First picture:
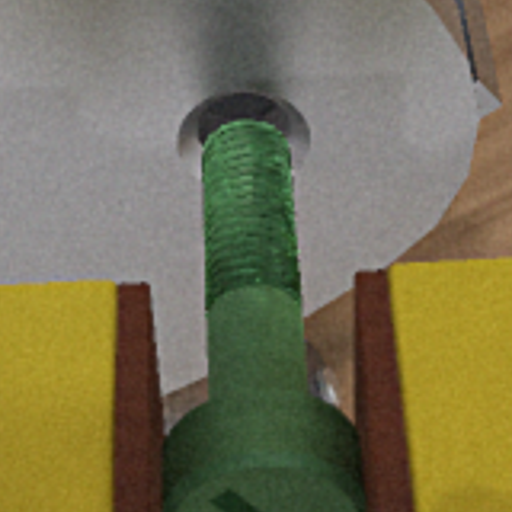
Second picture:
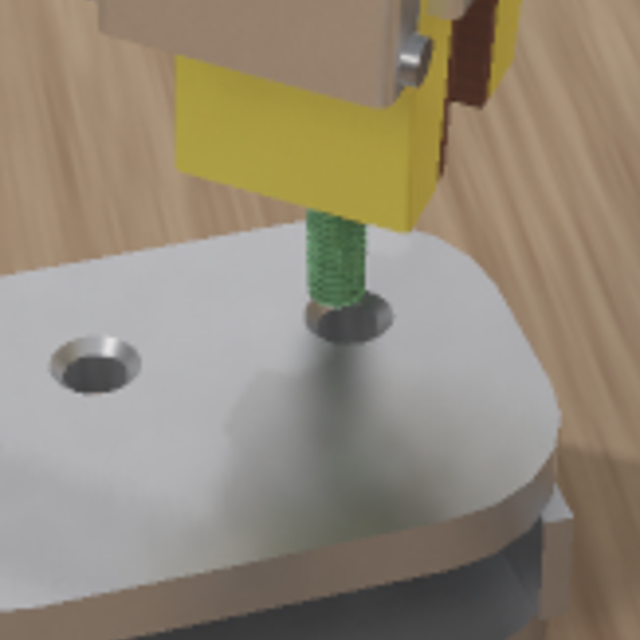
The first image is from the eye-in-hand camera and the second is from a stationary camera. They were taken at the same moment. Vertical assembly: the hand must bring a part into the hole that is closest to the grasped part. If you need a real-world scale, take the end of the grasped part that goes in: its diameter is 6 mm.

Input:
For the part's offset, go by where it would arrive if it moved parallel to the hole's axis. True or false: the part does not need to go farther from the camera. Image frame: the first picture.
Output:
False

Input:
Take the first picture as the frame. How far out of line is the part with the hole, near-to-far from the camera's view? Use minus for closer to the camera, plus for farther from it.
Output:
-1 mm
